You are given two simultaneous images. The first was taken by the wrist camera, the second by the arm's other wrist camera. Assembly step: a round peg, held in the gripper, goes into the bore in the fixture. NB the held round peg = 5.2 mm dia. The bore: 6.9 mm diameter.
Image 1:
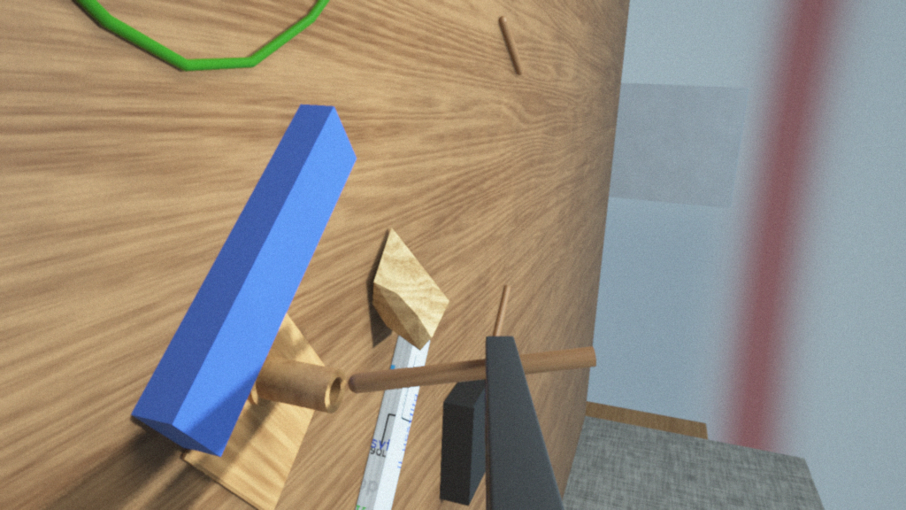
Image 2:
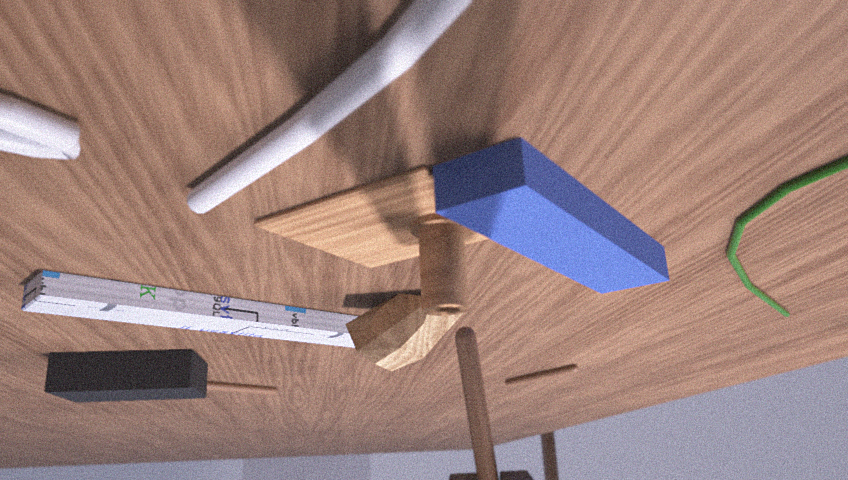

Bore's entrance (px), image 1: (336, 391)
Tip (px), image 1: (348, 384)
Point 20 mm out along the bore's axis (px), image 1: (405, 405)
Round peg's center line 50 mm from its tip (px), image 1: (539, 362)
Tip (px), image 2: (463, 326)
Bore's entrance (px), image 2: (445, 310)
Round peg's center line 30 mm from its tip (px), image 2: (483, 448)
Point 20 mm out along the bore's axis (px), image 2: (450, 392)
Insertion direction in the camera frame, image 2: [-0.05, -0.94, 0.33]
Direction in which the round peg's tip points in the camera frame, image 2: [-0.16, -0.99, -0.02]
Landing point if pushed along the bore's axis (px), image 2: (462, 308)
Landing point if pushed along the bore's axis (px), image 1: (332, 381)
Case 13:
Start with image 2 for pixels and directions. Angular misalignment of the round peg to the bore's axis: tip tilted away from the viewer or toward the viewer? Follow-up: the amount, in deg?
Toward, 21 deg
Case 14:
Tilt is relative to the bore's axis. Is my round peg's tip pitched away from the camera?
No.
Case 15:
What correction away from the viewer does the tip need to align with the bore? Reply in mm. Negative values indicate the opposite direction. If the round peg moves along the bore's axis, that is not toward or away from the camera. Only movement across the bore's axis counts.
1.3
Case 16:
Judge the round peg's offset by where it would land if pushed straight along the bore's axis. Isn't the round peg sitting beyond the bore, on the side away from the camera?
No
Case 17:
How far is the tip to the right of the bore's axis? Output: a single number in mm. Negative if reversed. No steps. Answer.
4.2
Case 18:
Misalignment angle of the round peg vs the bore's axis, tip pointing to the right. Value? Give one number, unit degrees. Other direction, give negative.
-6
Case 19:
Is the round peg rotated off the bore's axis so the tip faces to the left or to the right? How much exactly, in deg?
Left, 6 deg
